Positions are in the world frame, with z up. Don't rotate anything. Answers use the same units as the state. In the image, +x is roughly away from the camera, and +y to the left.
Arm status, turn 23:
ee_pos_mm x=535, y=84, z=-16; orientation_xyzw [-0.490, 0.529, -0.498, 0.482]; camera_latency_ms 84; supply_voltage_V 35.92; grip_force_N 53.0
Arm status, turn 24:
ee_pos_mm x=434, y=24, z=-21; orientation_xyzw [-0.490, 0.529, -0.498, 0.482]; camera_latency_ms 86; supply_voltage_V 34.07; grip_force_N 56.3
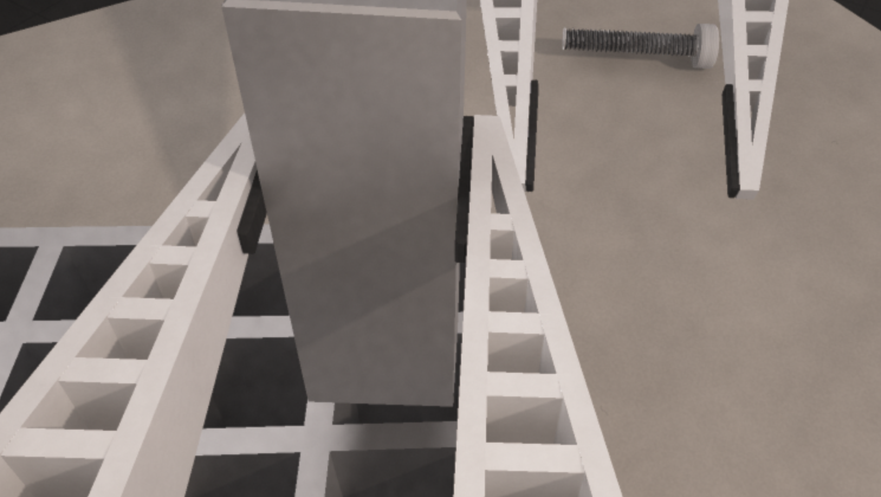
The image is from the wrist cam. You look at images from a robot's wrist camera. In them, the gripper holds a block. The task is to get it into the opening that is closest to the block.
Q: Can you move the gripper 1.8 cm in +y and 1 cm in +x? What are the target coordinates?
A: x=444, y=42, z=-21
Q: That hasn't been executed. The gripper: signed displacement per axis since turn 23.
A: x=-101, y=-60, z=-5
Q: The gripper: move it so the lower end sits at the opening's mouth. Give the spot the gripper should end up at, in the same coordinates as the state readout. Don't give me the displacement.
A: x=438, y=22, z=-33
